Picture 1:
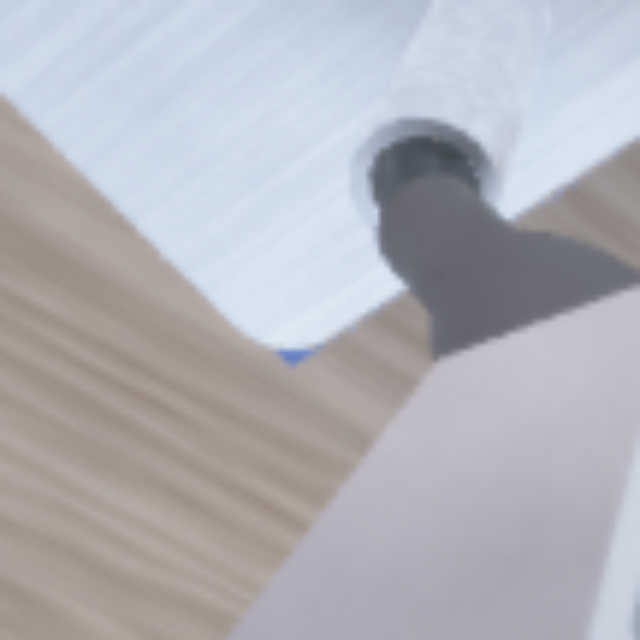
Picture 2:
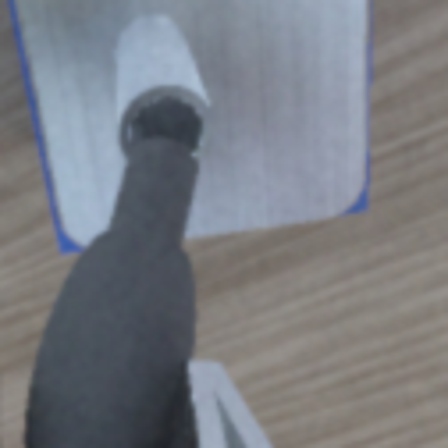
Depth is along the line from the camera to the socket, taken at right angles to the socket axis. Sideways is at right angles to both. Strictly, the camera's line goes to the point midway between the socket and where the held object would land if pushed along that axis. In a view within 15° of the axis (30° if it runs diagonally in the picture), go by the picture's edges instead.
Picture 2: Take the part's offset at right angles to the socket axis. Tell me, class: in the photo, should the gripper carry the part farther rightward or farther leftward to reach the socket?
It should carry it farther rightward.

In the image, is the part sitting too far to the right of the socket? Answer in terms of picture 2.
No

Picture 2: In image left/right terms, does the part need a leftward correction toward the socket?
No

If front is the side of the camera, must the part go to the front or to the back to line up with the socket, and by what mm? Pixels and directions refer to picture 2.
To the front, 1.1 mm.

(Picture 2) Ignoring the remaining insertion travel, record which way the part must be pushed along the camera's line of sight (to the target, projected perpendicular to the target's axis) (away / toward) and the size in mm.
Toward, 1.1 mm

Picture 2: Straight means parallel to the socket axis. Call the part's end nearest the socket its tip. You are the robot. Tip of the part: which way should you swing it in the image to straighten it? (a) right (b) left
b

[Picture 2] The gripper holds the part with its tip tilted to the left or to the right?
The tip is tilted to the right.

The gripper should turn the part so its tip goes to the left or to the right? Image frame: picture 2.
So the tip goes to the left.

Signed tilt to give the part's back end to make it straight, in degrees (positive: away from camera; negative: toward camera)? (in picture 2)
-26°

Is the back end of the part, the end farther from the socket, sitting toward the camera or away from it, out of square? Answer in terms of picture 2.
Away from it

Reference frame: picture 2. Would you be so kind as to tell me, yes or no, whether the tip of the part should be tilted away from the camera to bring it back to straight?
Yes
